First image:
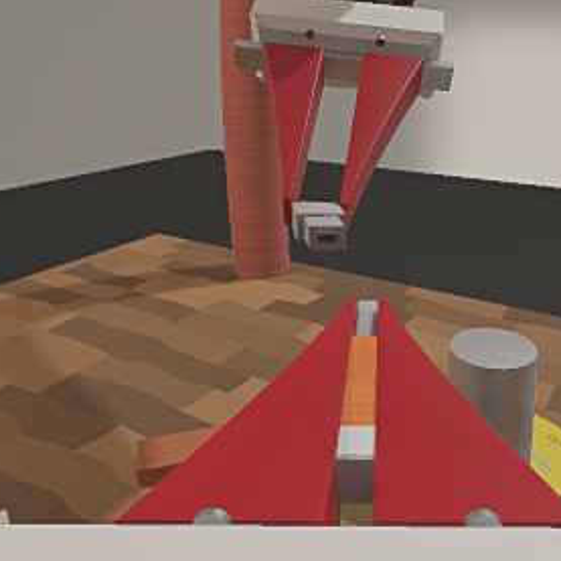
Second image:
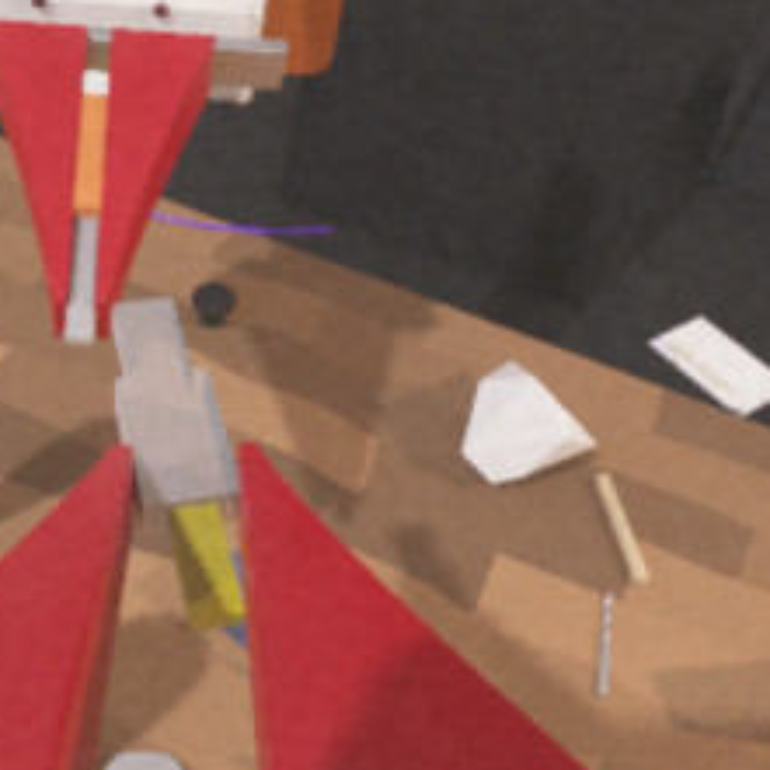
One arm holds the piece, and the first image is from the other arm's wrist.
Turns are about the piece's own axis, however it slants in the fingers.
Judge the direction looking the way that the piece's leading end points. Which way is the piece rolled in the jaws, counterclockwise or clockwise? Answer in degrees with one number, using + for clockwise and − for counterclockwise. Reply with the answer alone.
5.2
